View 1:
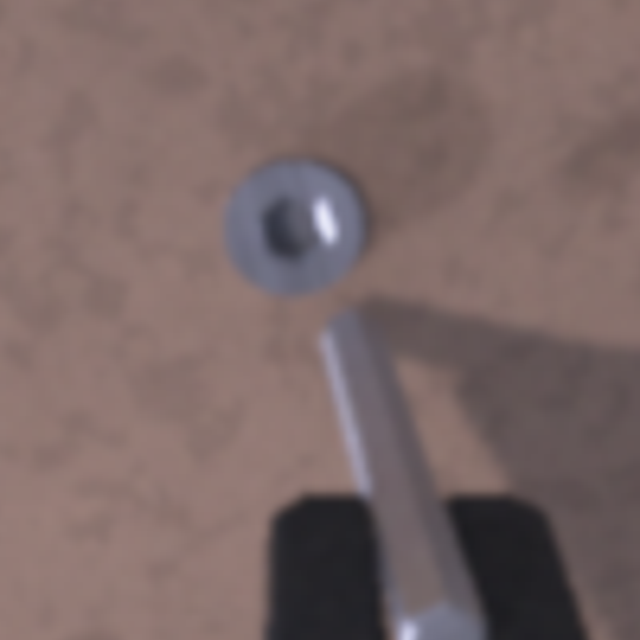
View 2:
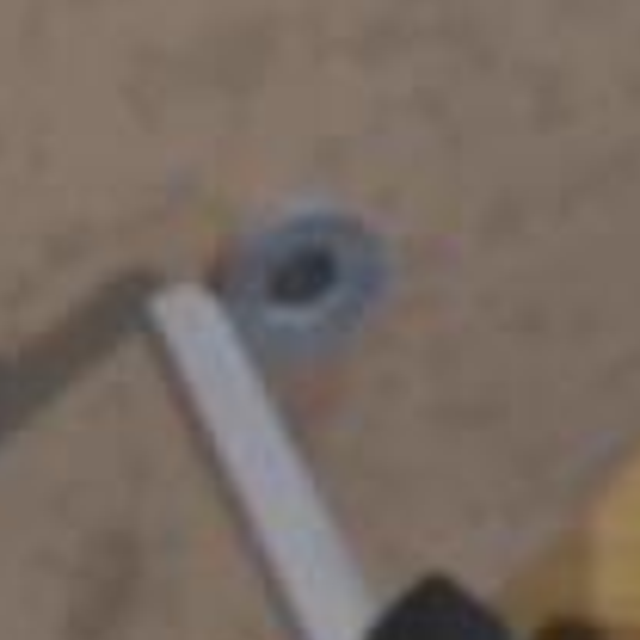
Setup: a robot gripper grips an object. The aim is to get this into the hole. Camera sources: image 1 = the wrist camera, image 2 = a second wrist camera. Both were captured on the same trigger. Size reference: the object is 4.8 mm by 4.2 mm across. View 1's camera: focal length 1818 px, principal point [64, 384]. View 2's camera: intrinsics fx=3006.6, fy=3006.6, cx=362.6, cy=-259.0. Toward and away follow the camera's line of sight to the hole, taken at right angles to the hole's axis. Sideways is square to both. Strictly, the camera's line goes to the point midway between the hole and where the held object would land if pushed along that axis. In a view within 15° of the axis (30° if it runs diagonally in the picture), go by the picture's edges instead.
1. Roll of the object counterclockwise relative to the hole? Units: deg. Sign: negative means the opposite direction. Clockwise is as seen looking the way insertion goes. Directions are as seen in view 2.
-18
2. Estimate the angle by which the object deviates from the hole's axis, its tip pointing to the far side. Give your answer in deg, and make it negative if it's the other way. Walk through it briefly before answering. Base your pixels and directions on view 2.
Tip at [176, 313]
20 mm back along its center line: [288, 542]
If it were straight, that would be at [307, 539]
The difference has a component of 7.9 px to the near side
At about 12.37 px/mm, that's 7.9 / 12.37 = 0.6 mm
Its tail end leans asin(0.6 / 20) = 2° that way, so its tip points to the far side
Answer: 2
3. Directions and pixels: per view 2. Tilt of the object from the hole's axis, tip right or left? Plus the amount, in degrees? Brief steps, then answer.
Tip at [176, 313]
20 mm back along its center line: [288, 542]
If it were straight, that would be at [307, 539]
The difference has a component of 17.9 px left
At about 18.75 px/mm, that's 17.9 / 18.75 = 1.0 mm
Its tail end leans asin(1.0 / 20) = 3° that way, so its tip points right
Answer: 3° right
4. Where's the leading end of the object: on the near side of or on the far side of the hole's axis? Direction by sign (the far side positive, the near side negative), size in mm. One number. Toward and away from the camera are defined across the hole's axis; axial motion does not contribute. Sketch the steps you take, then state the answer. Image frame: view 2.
View 2: tip at [176, 313], hole at [305, 285]
View 1: tip at [351, 333], hole at [293, 230]
Let g be the gap along the axis, d the offset away from view 2's camera, and s the offset to the right in view 2
s ≈ -7.4 mm
In view 2 it looks -2.8 mm out along the axis: 0.71 g + 0.7 d + 0.02 s = -2.8
In view 1 it looks 8.8 mm out along the axis: 0.25 g - 0.79 d - 0.55 s = 8.8
Solving: g = 1.7 mm, d = -5.5 mm
Answer: -5.5
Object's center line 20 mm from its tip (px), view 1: [381, 436]
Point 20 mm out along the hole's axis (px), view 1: [306, 304]
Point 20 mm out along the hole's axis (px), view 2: [444, 501]
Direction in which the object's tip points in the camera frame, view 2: [-0.35, -0.46, 0.81]
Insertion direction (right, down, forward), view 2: [-0.40, -0.46, 0.79]
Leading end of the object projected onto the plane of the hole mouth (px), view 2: [167, 297]
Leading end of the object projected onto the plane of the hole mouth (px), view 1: [349, 327]
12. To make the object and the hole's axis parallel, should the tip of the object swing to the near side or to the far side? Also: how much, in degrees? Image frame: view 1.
3° to the far side
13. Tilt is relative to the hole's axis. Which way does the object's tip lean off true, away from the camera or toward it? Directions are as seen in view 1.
Toward
